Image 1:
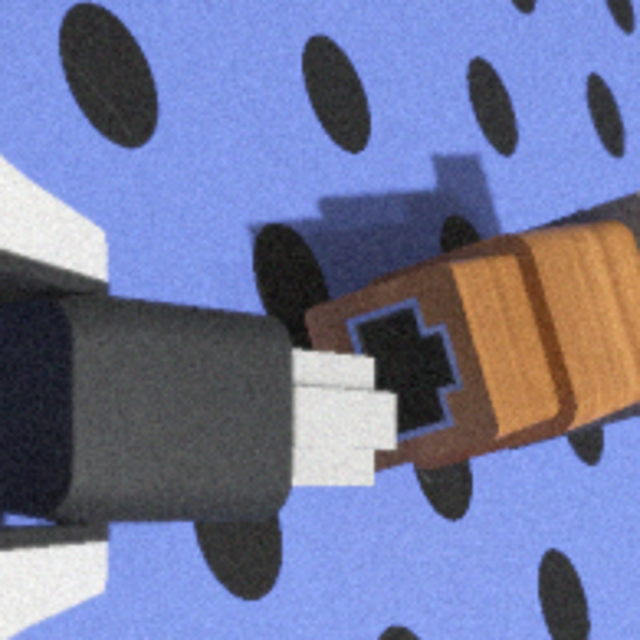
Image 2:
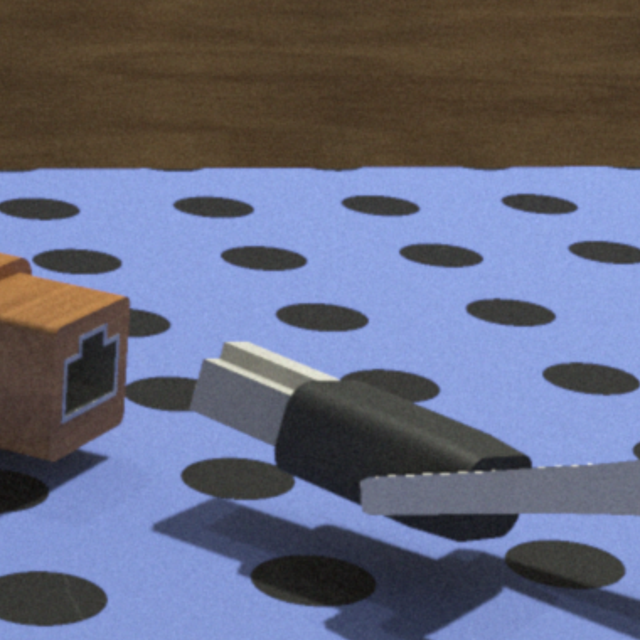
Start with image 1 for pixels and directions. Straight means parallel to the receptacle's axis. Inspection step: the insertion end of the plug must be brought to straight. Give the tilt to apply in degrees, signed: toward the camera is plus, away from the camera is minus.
-4.6°
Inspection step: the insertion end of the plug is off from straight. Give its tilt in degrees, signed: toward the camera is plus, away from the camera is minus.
4.6°
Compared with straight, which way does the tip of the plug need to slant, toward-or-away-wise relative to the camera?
Away from the camera
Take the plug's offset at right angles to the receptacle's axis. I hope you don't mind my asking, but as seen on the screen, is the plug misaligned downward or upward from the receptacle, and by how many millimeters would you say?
Downward, 3.2 mm
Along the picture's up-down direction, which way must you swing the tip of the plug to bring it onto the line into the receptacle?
Upward
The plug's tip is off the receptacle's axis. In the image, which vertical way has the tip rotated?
Down
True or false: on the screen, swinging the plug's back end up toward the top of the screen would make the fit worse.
True
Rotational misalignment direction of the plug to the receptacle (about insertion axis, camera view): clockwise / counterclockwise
clockwise
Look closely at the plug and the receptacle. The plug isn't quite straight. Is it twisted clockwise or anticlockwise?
clockwise
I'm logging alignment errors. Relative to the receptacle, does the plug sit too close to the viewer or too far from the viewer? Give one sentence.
It sits too close to the viewer.
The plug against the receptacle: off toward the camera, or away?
toward the camera
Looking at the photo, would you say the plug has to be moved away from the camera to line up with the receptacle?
Yes
